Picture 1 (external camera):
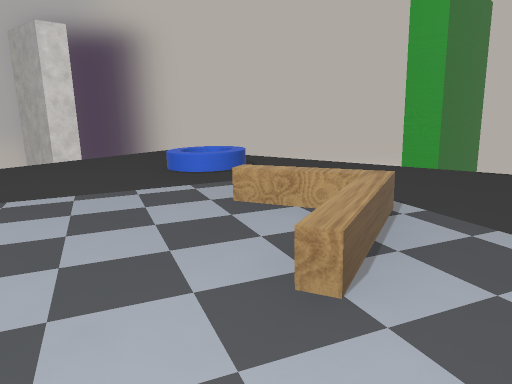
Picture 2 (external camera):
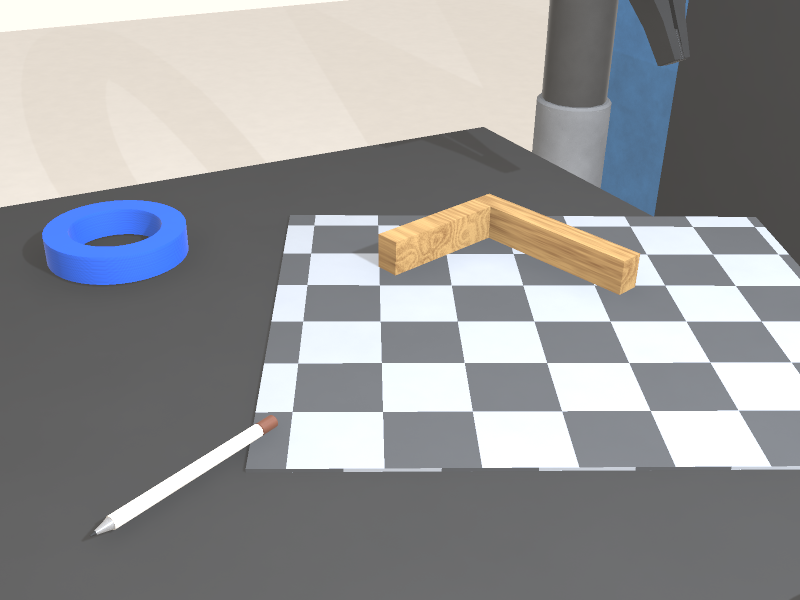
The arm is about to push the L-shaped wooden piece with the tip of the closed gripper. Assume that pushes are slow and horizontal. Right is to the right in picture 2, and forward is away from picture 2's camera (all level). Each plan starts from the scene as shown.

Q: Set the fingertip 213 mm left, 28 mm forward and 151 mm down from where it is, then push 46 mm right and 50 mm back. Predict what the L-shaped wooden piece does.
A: It slides, and turns counterclockwise by about 5° (seen from above).

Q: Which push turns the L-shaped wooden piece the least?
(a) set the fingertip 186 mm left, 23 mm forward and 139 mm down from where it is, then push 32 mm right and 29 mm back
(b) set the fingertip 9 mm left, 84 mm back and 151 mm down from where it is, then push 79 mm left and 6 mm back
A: (a)

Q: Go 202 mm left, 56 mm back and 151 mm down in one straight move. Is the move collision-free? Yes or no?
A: No
